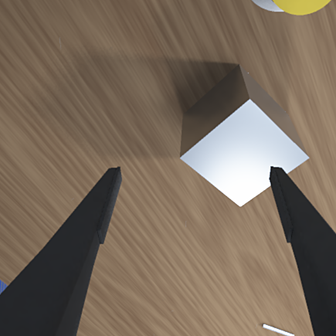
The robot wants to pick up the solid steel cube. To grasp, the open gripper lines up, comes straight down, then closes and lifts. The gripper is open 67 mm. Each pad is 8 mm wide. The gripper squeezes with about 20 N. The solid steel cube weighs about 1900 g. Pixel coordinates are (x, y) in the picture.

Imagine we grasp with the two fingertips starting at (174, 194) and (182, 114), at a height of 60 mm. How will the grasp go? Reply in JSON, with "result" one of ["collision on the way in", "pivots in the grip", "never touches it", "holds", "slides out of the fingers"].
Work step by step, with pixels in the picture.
Way in: clear.
The fingers overlap it by 2 mm from their tips.
They meet a corner or a slope.
That's too steep for friction to hold.
Answer: {"result": "slides out of the fingers"}
